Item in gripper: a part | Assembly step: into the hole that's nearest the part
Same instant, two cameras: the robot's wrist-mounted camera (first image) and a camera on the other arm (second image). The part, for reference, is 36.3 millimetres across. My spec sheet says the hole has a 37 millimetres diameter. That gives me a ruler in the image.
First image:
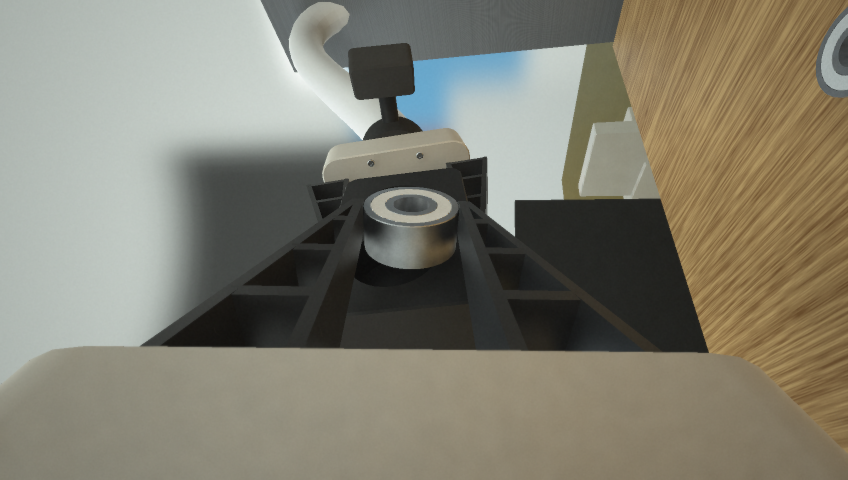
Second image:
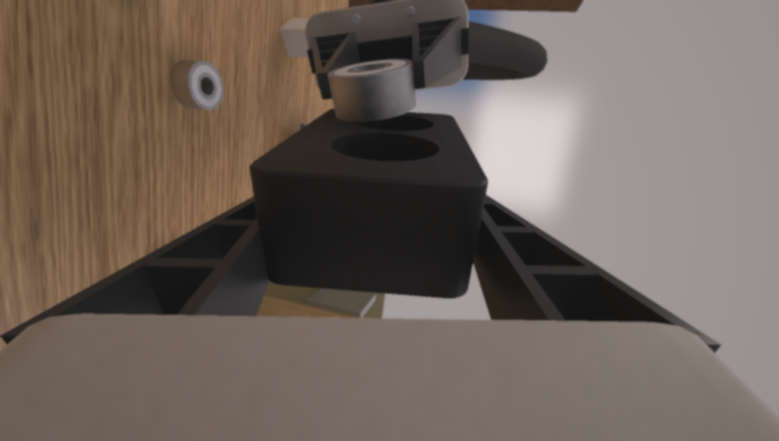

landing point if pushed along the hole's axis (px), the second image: (375, 120)
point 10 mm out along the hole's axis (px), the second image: (394, 98)
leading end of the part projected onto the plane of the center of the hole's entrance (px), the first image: (412, 253)
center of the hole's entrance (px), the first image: (392, 255)
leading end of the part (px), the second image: (375, 108)
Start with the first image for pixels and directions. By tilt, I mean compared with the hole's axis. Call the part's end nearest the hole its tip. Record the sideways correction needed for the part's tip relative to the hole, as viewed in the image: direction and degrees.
Right, 10°
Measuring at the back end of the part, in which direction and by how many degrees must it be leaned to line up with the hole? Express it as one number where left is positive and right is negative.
+10°
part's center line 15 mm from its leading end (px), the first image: (411, 209)
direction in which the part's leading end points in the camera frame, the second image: [0.12, 0.83, 0.54]
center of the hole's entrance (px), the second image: (393, 121)
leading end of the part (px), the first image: (410, 243)
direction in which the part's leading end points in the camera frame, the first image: [-0.04, 0.87, 0.50]
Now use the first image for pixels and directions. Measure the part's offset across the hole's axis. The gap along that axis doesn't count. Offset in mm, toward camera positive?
1 mm
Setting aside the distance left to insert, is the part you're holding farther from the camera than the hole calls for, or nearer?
Nearer
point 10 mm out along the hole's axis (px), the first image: (388, 235)
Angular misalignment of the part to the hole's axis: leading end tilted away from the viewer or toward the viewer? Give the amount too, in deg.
toward, 5 degrees
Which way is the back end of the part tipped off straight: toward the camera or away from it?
The back end is tipped away from the camera.
